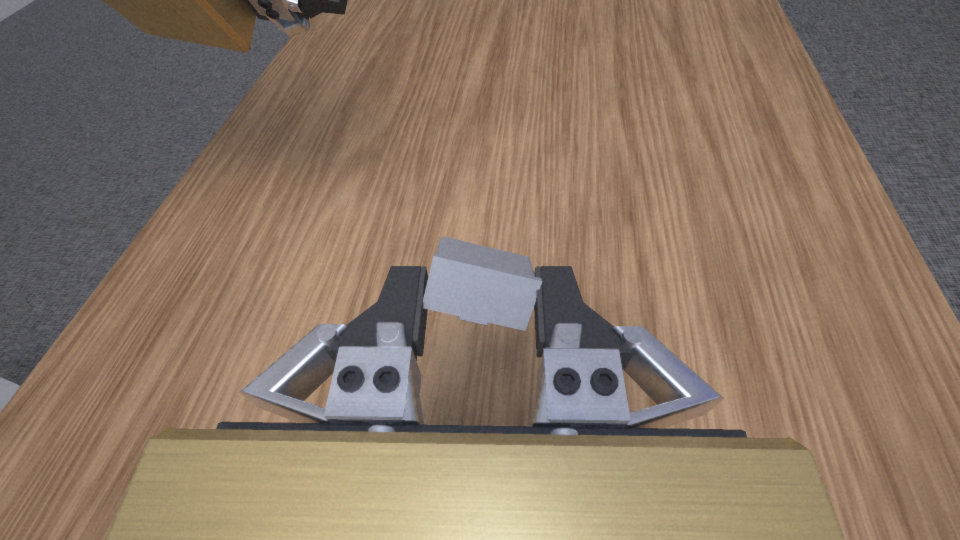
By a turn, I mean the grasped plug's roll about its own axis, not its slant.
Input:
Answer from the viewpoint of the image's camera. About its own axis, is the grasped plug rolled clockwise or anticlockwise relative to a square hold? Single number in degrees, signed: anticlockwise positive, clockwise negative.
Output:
-15
